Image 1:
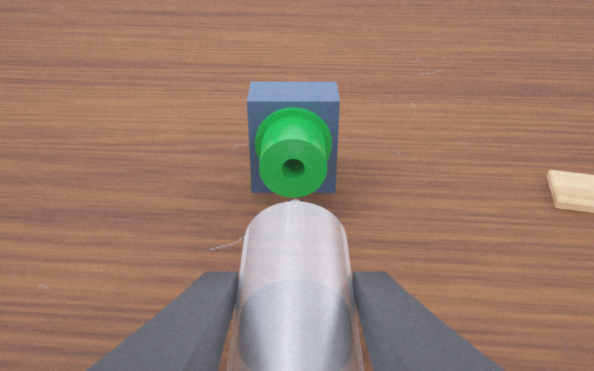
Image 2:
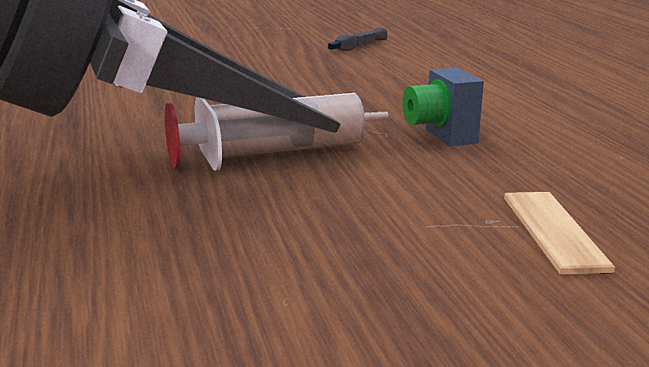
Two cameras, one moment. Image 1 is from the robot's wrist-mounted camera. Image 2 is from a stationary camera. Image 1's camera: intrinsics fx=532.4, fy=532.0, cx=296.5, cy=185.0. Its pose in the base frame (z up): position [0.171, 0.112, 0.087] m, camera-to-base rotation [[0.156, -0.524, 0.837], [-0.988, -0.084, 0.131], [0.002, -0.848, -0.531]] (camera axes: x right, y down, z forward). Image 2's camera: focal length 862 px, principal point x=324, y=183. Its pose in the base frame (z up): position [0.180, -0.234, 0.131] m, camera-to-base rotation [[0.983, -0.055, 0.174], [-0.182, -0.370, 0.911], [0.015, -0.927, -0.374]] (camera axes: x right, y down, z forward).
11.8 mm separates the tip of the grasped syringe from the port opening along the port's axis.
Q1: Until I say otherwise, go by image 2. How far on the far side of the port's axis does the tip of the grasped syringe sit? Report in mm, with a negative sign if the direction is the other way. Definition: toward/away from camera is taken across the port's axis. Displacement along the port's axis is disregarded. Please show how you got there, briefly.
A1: Image 2: tip at x=387, y=115, port at x=410, y=105
Image 1: tip at x=295, y=204, port at x=293, y=169
Let g be the gap along the axis, d the offset away from image 2's camera, and s the offset downward in image 2
s ≈ 3.3 mm
In image 2 it looks 10.9 mm out along the axis: 0.91 g + 0.42 d = 10.9
In image 1 it looks 0.6 mm across the axis (right is positive): -0.94 d + 0.33 s = 0.6
Solving: g = 11.7 mm, d = 0.5 mm
Final answer: 0.5
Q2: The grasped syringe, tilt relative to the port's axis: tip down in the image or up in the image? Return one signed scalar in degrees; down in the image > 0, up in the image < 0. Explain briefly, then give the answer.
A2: Tip at x=387, y=115
50 mm back along its center line: x=281, y=125
If it were straight, that would be at x=281, y=125
The difference has a component of 0.0 px up in the image
At about 2.3 px/mm, that's 0.0 / 2.3 = 0.0 mm
Its rear end leans asin(0.0 / 50) = 0° that way
Final answer: 0
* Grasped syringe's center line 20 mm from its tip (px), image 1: x=295, y=257
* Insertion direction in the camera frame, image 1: [0.00, -0.53, 0.85]
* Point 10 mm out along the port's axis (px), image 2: x=390, y=107
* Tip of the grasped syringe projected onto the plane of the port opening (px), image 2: x=410, y=113
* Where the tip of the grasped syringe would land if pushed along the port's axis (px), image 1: x=295, y=179
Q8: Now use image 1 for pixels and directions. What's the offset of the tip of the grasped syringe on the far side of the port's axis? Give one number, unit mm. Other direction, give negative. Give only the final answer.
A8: 3.3
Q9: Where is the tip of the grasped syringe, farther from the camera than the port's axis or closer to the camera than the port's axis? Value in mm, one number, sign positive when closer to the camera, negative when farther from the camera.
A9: -3.3
